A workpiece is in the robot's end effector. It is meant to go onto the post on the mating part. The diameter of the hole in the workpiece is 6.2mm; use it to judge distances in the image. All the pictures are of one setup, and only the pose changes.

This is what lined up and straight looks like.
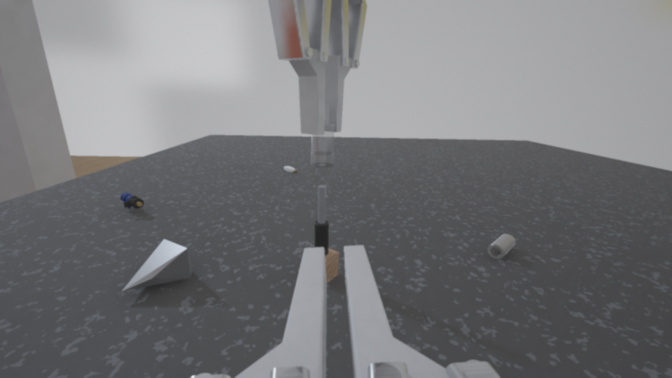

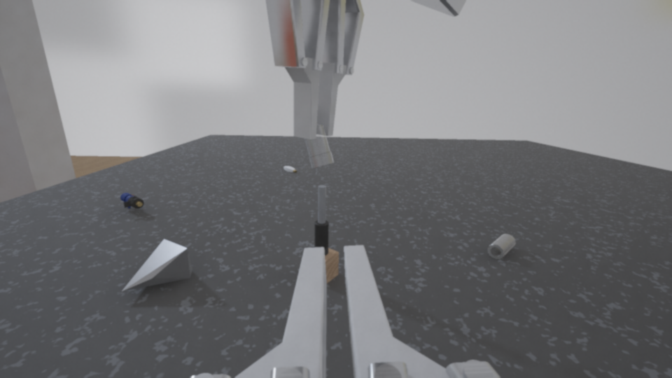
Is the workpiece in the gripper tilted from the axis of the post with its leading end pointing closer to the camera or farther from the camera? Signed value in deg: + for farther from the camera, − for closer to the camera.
-14
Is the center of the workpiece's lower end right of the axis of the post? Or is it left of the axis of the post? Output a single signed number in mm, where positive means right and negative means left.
1
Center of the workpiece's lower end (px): (323, 166)
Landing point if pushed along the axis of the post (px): (322, 185)

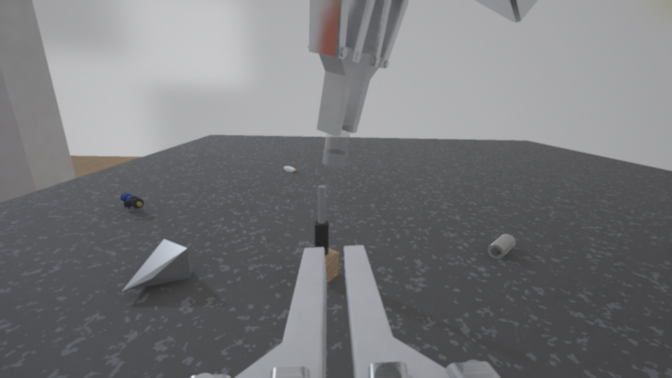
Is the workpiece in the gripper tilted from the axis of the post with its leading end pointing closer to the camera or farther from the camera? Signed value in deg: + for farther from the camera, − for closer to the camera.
4
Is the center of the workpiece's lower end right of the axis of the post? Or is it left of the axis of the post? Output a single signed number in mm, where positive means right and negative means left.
8
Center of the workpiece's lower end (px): (334, 163)
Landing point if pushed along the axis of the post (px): (333, 188)

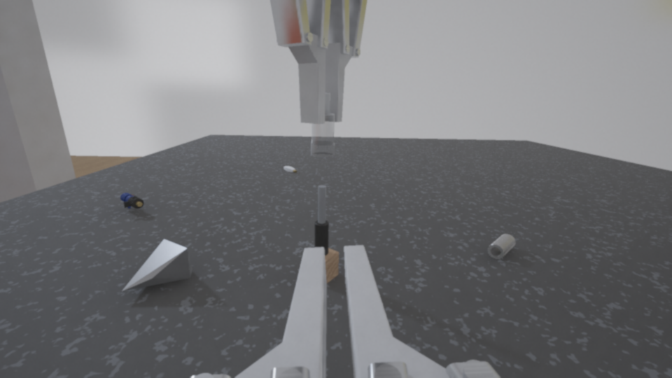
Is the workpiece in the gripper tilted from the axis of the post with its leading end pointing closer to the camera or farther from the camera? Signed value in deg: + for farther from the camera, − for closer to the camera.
4
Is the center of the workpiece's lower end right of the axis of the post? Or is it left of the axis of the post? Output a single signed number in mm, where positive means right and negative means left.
0
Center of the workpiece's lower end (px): (322, 154)
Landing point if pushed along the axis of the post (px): (322, 186)

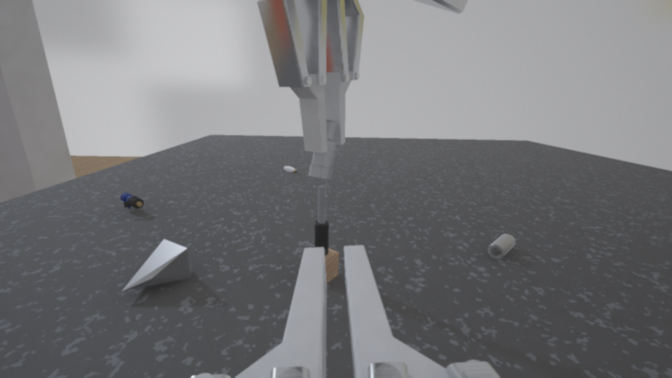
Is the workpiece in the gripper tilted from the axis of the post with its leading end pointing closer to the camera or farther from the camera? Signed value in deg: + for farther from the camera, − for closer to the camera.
-16
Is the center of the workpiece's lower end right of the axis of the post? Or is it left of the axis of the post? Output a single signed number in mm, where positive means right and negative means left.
-2
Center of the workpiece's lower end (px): (319, 178)
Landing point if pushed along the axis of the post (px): (319, 186)

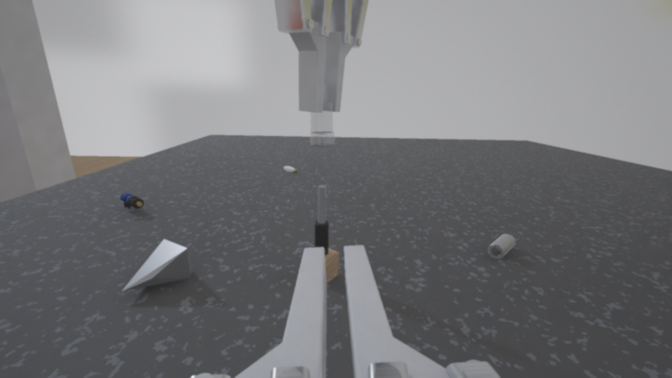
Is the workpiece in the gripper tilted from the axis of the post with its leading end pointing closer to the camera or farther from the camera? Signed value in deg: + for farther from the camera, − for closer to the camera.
-2
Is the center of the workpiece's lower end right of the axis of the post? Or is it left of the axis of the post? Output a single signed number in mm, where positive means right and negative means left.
0
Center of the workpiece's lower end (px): (322, 144)
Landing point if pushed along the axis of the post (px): (322, 186)

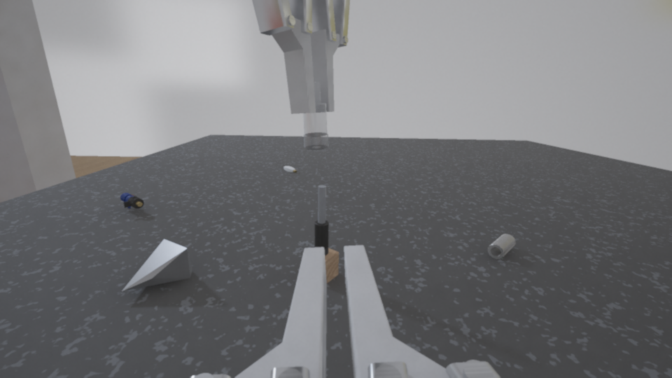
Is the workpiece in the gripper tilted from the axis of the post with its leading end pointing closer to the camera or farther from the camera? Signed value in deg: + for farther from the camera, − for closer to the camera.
3
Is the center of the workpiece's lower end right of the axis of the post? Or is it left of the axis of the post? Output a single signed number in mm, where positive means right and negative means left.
-4
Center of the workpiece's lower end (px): (316, 147)
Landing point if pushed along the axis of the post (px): (316, 188)

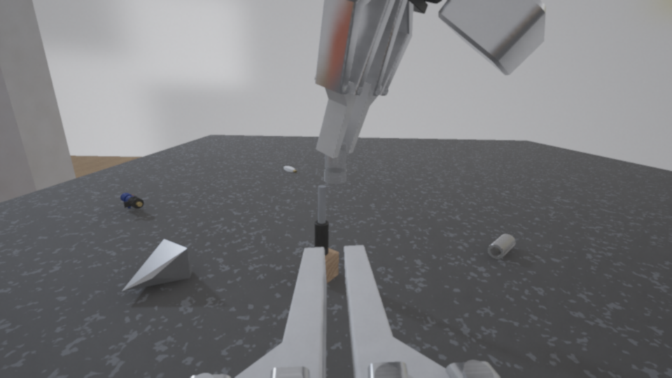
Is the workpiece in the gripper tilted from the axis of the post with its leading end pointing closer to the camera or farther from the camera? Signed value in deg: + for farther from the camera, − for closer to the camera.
0
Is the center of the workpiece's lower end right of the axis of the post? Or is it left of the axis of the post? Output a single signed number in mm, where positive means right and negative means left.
9
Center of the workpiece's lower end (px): (335, 181)
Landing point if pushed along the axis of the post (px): (335, 184)
